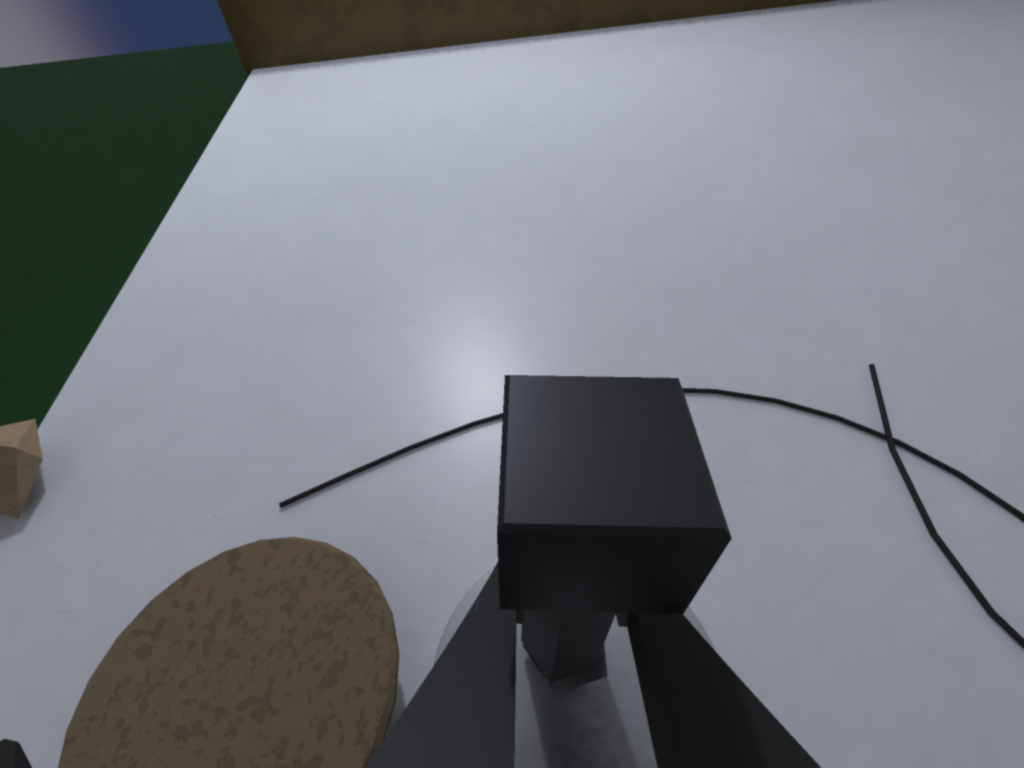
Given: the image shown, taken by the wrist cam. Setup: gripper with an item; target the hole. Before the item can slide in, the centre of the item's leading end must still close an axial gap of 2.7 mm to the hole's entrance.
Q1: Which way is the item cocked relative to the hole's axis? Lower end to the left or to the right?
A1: Left
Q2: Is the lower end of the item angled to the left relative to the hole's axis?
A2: Yes
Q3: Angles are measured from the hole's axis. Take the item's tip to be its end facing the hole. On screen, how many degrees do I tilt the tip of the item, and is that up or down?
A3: 4.6°, up
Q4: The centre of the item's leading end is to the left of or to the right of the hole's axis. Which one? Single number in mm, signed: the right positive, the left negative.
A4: -2.3
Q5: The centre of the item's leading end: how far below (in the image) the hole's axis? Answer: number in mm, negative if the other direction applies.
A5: -0.1
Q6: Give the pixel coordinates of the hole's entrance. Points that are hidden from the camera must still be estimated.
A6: (567, 645)
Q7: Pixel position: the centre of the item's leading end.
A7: (560, 642)
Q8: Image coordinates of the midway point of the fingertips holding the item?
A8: (566, 559)
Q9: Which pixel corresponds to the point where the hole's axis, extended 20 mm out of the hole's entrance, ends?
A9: (569, 626)
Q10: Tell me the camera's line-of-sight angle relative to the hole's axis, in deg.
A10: 13.4
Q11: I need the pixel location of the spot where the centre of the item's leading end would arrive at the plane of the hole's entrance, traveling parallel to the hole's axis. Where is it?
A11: (559, 645)
